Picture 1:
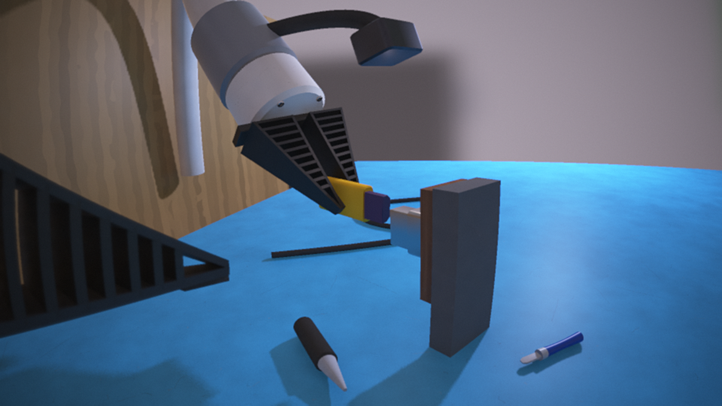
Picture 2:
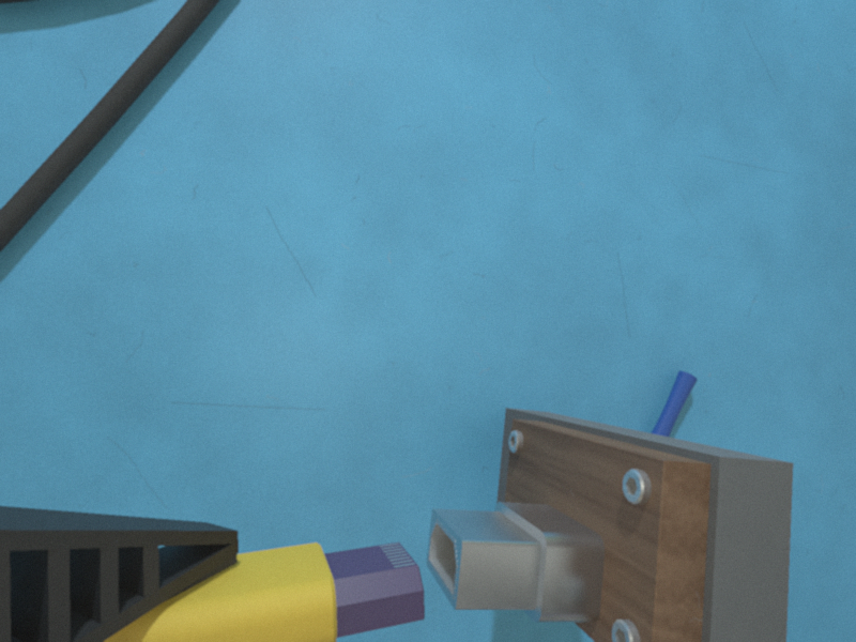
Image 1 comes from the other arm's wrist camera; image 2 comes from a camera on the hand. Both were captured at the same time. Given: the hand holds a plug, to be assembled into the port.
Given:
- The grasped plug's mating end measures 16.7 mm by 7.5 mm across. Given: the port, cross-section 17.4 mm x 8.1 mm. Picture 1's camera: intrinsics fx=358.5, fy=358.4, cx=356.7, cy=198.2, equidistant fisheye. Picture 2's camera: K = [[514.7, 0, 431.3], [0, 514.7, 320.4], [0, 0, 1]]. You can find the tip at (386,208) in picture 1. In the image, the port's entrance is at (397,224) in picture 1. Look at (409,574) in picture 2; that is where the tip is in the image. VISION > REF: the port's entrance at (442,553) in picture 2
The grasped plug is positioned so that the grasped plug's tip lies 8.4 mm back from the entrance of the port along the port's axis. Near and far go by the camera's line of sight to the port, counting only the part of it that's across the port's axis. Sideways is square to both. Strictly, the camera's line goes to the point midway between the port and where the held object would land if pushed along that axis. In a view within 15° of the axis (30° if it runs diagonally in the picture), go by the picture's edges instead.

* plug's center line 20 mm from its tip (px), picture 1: (361,202)
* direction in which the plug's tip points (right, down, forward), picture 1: [0.74, 0.19, -0.65]
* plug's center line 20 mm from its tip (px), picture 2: (291,595)
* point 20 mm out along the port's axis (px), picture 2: (339,551)
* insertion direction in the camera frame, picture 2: [0.96, 0.13, 0.24]
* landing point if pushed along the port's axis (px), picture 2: (455,575)
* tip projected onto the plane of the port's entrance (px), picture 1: (396,211)
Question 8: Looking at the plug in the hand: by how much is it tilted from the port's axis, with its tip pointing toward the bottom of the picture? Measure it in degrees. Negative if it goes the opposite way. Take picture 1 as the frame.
1
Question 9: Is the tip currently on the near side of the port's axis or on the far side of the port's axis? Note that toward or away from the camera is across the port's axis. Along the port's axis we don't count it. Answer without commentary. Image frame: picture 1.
near side
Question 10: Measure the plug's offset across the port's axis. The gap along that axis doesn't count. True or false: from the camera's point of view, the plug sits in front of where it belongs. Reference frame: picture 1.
True
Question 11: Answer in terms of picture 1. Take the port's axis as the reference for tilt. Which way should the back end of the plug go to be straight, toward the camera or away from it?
Away from the camera, by 10°.
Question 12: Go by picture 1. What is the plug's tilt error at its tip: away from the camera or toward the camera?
The tip is off by 10° away from the camera.
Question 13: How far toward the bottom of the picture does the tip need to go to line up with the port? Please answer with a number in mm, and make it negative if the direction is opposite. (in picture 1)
7
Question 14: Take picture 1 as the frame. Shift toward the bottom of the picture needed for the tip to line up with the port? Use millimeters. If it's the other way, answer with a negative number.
7
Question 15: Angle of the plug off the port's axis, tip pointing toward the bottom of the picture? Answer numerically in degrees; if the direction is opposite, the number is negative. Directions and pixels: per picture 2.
-10
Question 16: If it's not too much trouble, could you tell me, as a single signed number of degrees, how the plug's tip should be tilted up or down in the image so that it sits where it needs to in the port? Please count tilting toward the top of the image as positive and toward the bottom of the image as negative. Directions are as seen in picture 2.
-10°
